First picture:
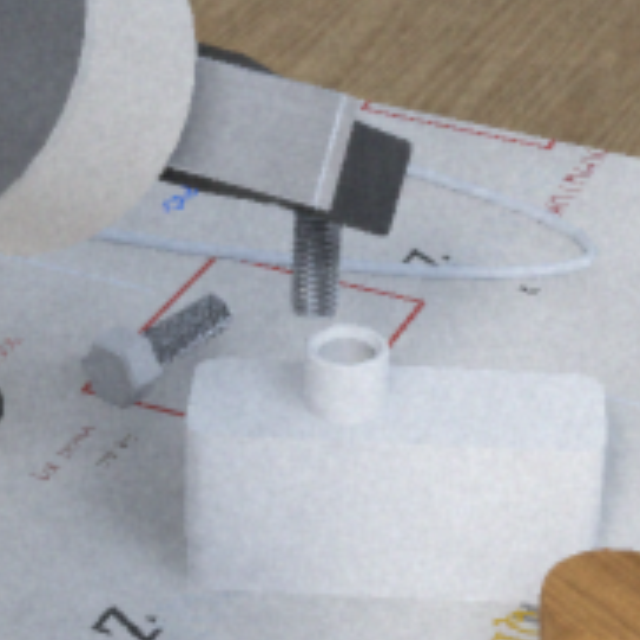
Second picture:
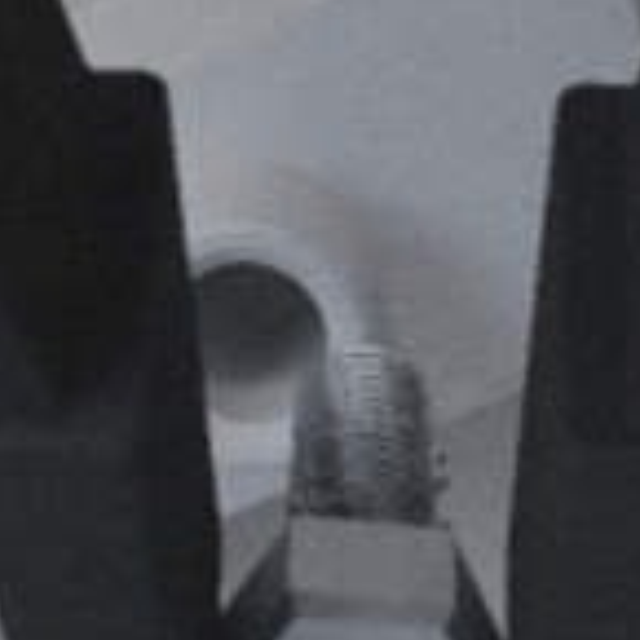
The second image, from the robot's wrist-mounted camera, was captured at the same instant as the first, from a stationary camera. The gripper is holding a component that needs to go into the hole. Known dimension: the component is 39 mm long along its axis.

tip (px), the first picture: (314, 309)
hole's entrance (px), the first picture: (346, 345)
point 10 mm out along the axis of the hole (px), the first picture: (347, 302)
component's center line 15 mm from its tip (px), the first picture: (317, 243)
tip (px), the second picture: (364, 408)
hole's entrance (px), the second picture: (247, 353)
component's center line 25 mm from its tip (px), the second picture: (361, 598)
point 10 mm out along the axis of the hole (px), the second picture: (237, 411)
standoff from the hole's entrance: 0.5 cm
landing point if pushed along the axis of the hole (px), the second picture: (365, 377)
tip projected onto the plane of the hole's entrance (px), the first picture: (314, 331)
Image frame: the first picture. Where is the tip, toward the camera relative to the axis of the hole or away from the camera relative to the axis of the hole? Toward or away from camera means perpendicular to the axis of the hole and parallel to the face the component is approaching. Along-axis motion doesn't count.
away
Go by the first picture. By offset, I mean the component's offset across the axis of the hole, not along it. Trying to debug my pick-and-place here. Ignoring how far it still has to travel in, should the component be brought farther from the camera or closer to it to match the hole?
Closer
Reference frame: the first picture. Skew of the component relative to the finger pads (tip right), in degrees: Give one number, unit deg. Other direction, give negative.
1
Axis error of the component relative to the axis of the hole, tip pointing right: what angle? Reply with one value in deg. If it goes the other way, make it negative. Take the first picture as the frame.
-1
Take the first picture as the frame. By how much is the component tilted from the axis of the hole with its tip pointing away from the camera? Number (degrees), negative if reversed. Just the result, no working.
-3
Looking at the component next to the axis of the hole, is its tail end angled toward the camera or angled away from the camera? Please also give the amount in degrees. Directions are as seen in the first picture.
away, 3°
